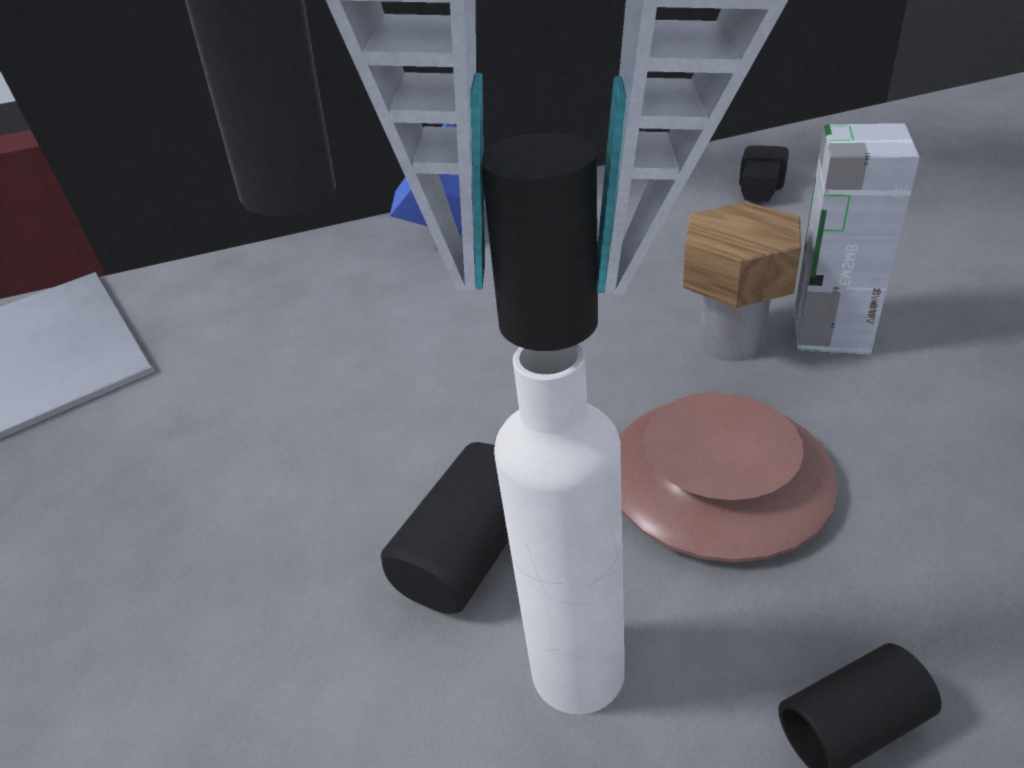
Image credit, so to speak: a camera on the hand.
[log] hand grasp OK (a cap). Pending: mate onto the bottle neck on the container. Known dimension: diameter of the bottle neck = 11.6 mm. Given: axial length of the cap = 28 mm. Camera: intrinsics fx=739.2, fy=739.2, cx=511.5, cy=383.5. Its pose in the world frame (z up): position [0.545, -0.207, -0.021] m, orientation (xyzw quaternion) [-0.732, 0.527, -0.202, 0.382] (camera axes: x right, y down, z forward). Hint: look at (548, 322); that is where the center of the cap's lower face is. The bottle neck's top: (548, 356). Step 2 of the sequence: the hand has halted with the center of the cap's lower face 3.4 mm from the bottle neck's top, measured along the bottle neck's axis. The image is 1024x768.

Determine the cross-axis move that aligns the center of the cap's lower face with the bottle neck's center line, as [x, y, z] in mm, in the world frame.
[-4.3, -1.3, 0.0]

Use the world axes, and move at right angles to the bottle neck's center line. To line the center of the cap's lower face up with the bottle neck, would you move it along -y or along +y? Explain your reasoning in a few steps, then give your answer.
Move right ≈ -0.5 mm, along [0.38, -0.92, 0.00]
Move farther from the camera ≈ -4.5 mm, along [0.92, 0.38, 0.00]
y: -0.5 × -0.92 + -4.5 × 0.38 = -1.2 mm
=> -y

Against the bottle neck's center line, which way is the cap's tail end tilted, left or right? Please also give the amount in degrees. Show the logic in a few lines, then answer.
Lower end at (548, 322)
20 mm back along its center line: (541, 209)
If it were straight, that would be at (538, 209)
The difference has a component of 3.4 px right
At about 6.88 px/mm, that's 3.4 / 6.88 = 0.5 mm
Its tail end leans asin(0.5 / 20) = 1° that way, so its lower end points left
=> 1° right

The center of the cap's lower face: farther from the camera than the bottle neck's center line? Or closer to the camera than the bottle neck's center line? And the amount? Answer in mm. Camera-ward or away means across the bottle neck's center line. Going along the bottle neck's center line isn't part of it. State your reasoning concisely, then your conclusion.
Lower end at (548, 322), bottle neck at (548, 356)
Gap along the axis ≈ 3.4 mm
Pushed straight on, it lands at (549, 339)
Its miss has a component of 16.3 px farther from the camera
Scale that way ≈ 3.63 px/mm
Offset = 16.3 / 3.63 = 4.5 mm
=> 4.5 mm farther

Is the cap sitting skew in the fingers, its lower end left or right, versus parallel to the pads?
right

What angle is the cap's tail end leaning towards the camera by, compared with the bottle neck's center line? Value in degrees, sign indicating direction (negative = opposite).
0

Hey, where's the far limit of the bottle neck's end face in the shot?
(546, 335)

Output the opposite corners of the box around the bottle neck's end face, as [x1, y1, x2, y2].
[512, 335, 584, 378]

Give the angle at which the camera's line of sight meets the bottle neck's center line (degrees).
53

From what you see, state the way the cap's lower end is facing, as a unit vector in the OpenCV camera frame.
[0.08, 0.77, 0.63]
